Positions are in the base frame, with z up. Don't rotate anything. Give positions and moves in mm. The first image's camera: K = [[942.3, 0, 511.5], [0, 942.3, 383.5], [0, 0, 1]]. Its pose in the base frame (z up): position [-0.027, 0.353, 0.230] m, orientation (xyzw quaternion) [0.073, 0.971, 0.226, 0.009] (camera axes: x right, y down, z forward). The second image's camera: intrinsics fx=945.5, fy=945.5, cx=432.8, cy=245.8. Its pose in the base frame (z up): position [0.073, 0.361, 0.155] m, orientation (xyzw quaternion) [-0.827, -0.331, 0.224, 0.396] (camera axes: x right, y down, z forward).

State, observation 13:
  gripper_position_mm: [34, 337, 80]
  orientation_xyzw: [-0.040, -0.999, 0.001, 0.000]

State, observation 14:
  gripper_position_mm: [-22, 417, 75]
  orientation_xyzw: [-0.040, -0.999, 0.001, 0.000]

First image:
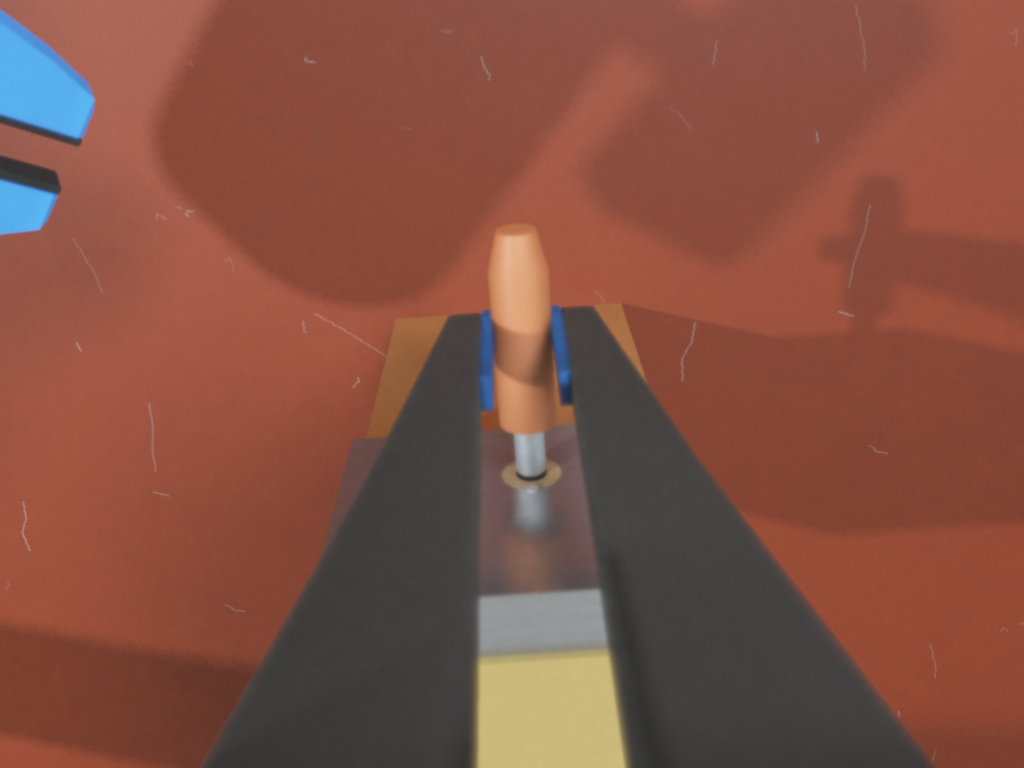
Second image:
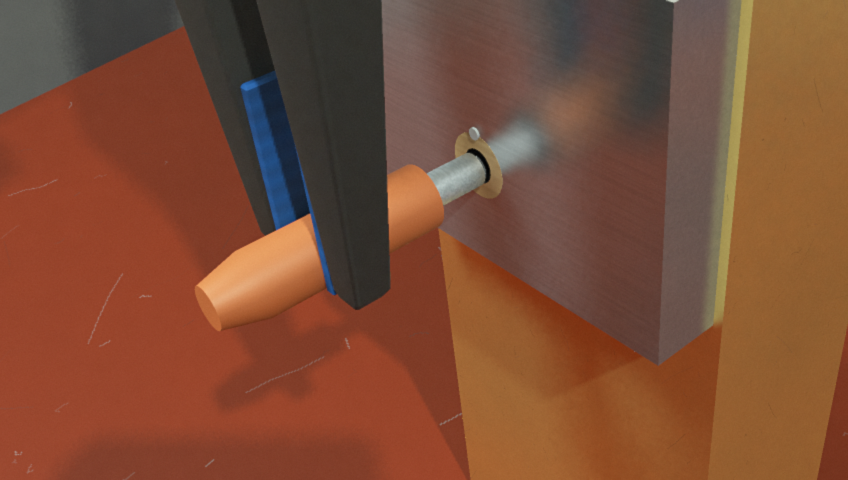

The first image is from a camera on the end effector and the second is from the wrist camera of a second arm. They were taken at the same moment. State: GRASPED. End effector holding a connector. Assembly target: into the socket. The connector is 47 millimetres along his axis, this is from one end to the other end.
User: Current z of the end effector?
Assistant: 75 mm
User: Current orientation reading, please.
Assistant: [-0.040, -0.999, 0.001, 0.000]
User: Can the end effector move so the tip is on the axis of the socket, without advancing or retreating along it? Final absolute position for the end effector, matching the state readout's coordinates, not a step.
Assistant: [-22, 417, 75]
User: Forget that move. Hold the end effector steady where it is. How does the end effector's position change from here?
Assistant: [0, 0, 0]
